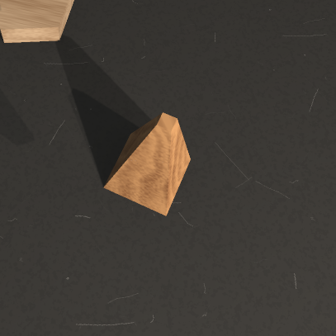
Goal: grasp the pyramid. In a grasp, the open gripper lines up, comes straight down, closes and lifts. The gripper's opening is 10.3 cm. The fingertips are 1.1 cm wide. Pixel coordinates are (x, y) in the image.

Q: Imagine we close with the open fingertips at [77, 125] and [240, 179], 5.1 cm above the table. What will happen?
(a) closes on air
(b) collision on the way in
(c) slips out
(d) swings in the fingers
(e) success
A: e
